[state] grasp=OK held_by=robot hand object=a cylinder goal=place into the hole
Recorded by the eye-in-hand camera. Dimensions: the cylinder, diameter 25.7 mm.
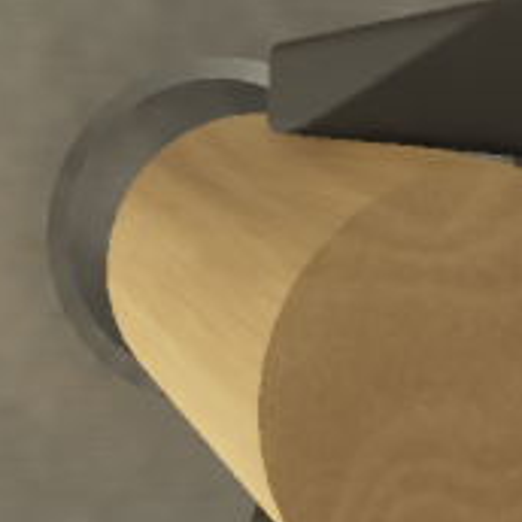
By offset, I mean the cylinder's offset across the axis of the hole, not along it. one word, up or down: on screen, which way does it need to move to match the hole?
up

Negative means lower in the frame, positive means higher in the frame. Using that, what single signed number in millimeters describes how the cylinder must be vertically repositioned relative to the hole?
+1 mm

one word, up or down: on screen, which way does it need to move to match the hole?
up
